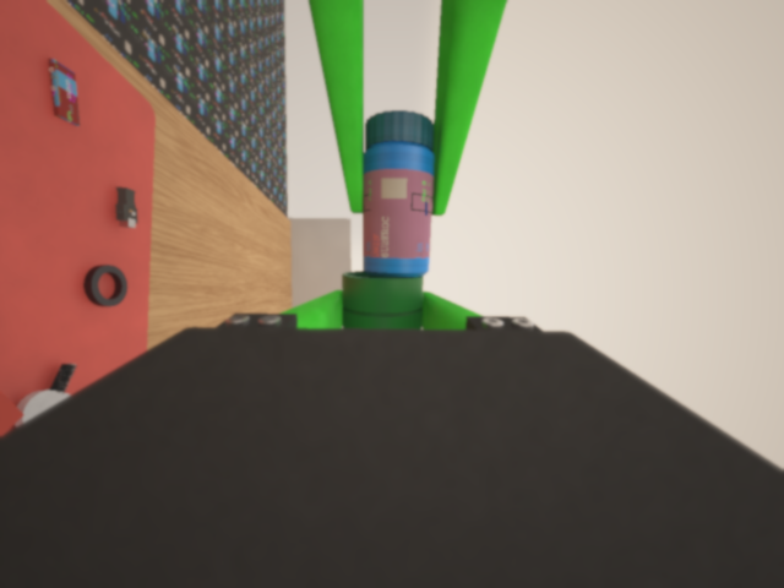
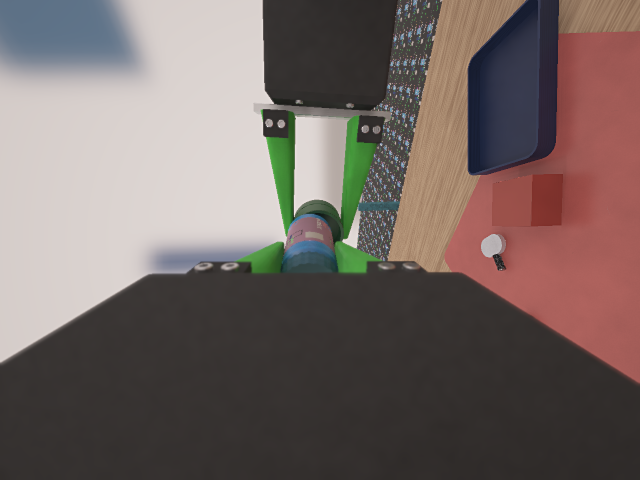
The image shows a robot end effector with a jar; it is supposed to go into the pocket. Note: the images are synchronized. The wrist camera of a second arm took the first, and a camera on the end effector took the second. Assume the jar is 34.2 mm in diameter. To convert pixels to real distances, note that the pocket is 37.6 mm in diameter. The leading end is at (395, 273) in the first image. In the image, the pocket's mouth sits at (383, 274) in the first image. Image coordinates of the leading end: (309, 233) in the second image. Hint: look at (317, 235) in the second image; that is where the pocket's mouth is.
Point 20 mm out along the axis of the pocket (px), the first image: (383, 234)
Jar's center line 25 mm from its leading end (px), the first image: (397, 224)
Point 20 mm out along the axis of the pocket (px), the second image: (318, 246)
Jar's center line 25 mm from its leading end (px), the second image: (309, 247)
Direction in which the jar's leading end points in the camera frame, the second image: [-0.04, -0.44, 0.90]
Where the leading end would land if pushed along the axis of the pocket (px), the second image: (309, 233)
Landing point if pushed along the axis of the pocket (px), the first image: (395, 274)
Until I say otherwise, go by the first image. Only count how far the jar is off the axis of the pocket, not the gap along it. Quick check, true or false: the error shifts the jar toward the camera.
True
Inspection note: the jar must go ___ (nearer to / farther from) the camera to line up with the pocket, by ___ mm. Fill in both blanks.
Farther from, 1.5 mm
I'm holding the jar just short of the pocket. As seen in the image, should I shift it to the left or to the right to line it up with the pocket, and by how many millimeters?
To the left, 6.6 mm
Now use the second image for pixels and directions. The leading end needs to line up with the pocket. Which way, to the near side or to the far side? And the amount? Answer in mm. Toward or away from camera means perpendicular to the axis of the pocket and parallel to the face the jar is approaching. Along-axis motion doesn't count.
Far side, 2.1 mm
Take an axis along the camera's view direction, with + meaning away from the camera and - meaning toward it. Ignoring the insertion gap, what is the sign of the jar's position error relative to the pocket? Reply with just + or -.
-
